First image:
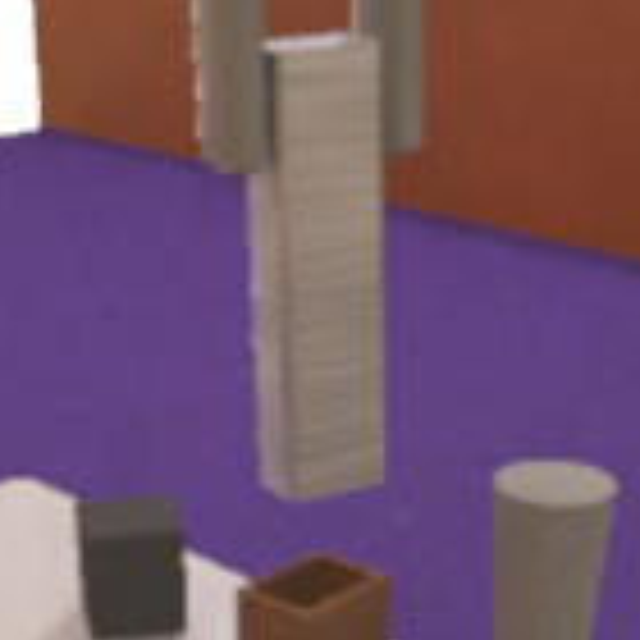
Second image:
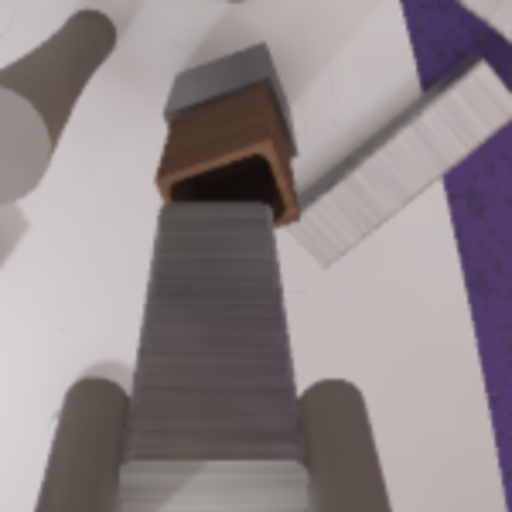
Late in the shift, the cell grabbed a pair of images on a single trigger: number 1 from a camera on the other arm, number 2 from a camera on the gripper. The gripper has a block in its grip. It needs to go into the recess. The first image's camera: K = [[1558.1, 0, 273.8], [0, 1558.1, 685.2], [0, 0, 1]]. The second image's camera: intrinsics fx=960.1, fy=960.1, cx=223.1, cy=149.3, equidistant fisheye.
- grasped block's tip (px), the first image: [322, 480]
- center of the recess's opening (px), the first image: [313, 582]
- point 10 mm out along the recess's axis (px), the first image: [313, 539]
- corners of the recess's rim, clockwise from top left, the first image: [246, 588], [320, 554], [378, 575], [305, 611]
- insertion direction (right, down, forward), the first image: [0.00, 0.87, 0.49]
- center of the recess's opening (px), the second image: [227, 200]
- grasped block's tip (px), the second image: [215, 239]
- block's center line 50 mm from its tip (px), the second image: [214, 366]
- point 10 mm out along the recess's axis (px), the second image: [226, 216]
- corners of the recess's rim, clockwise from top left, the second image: [164, 185], [264, 149], [290, 216], [191, 249]
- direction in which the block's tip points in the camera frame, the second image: [-0.01, -0.31, 0.95]
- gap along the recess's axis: 23 mm
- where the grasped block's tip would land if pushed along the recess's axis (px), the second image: [218, 201]
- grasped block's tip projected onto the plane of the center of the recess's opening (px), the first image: [321, 579]
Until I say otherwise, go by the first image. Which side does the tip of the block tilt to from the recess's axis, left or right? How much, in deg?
right, 2.1°
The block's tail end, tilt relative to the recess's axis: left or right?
left
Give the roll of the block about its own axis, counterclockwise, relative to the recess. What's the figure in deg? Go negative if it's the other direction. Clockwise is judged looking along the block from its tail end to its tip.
-21.2
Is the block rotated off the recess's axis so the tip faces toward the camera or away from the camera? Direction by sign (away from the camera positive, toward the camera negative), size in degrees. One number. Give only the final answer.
-0.6
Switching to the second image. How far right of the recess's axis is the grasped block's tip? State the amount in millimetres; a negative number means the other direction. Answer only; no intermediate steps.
-2
